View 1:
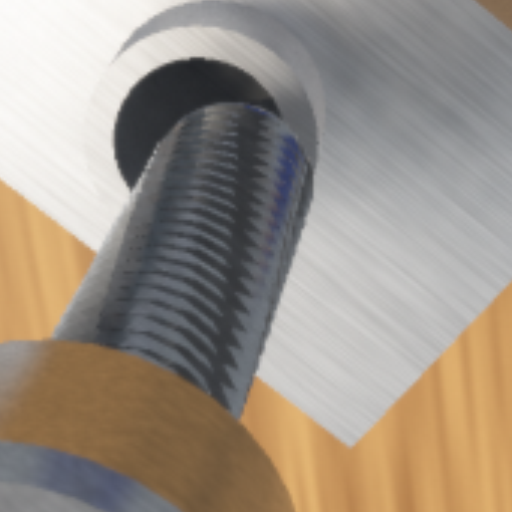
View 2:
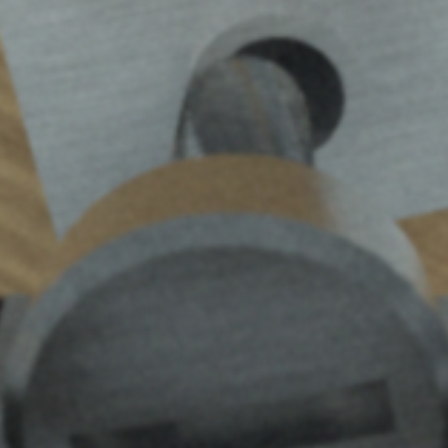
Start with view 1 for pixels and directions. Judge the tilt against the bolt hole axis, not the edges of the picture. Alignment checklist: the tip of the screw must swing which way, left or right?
left

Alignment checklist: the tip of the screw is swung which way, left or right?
right

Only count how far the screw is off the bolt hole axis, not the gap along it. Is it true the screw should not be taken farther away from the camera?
Yes

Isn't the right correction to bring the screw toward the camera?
Yes

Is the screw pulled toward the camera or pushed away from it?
pushed

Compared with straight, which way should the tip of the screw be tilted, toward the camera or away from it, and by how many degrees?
Away from the camera, 4°

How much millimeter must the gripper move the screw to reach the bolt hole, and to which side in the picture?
4.3 mm to the left

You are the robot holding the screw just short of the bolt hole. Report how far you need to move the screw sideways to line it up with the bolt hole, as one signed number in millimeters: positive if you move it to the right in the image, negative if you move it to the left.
-4.3 mm
